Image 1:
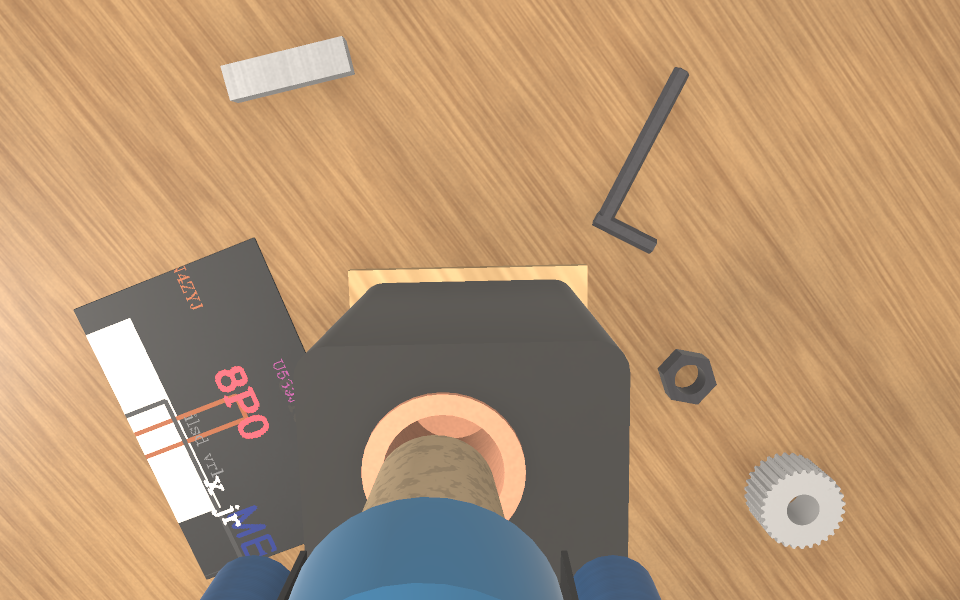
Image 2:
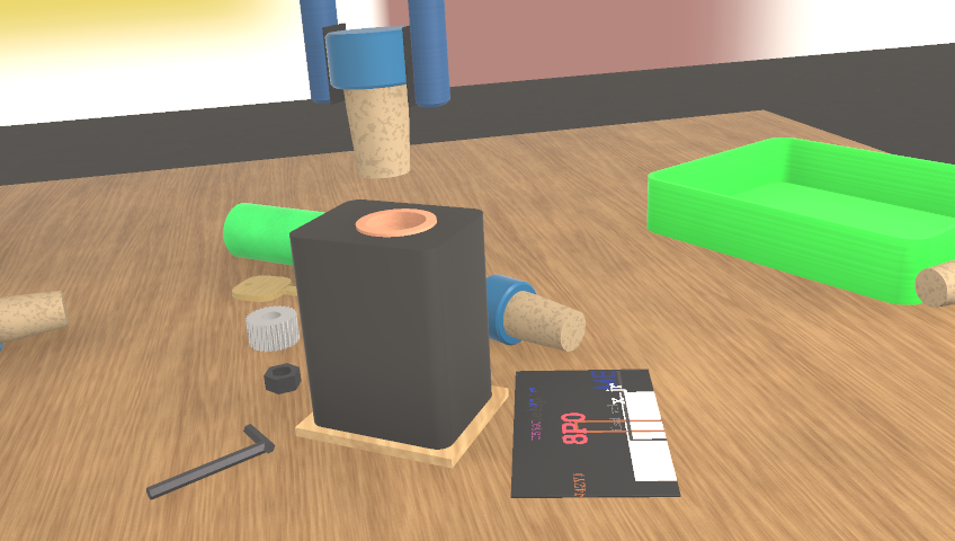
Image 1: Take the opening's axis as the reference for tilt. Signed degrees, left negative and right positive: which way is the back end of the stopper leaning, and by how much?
+2°
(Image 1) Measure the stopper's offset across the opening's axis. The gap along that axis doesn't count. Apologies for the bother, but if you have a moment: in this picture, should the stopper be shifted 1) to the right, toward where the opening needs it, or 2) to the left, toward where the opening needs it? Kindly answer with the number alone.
1
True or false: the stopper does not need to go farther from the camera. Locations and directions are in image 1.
False
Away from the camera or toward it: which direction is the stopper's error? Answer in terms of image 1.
Toward the camera.
